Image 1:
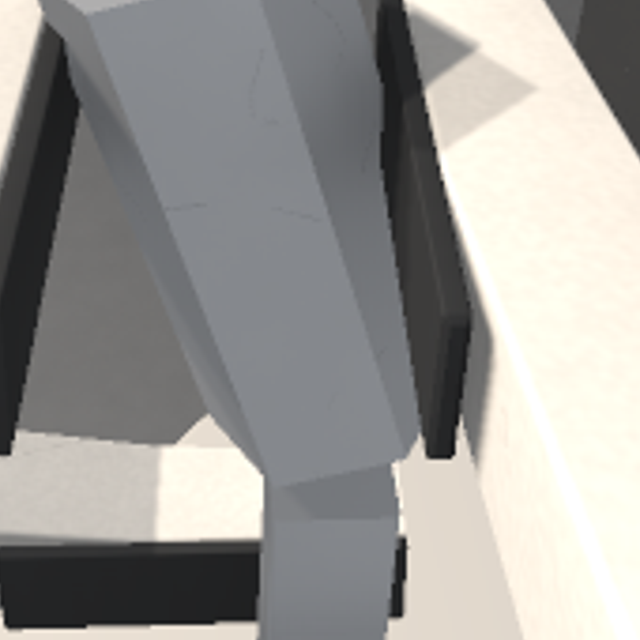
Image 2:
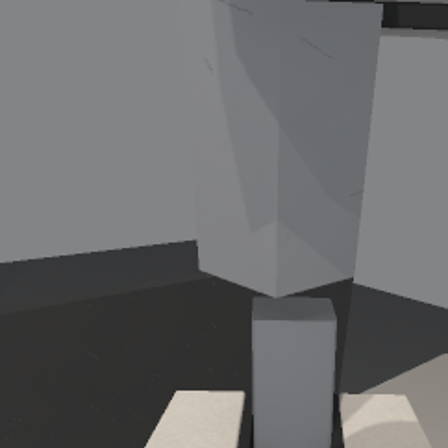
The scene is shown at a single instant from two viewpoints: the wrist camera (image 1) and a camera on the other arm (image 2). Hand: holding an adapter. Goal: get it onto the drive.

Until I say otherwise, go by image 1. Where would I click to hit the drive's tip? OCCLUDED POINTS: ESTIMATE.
[331, 471]
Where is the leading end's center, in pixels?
[333, 392]
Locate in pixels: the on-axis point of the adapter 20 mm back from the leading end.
[261, 182]
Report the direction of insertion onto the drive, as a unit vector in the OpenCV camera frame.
[-0.04, 0.87, 0.50]
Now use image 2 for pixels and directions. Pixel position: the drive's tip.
[293, 308]
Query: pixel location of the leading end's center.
[278, 252]
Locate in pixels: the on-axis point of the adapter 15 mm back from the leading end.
[280, 112]
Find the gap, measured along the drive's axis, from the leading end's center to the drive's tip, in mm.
6.3
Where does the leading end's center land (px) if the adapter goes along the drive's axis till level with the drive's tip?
[278, 308]
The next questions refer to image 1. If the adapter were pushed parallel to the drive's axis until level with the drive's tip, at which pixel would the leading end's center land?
[329, 454]
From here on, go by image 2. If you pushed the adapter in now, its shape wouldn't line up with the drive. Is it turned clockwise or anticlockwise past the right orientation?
It's turned clockwise past it.
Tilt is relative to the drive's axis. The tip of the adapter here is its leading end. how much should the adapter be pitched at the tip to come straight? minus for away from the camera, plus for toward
+17.4°
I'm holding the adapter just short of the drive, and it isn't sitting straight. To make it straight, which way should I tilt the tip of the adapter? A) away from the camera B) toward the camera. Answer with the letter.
B
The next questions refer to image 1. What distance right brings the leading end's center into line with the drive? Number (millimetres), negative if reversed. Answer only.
0.3
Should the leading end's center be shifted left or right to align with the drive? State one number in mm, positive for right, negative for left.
0.3
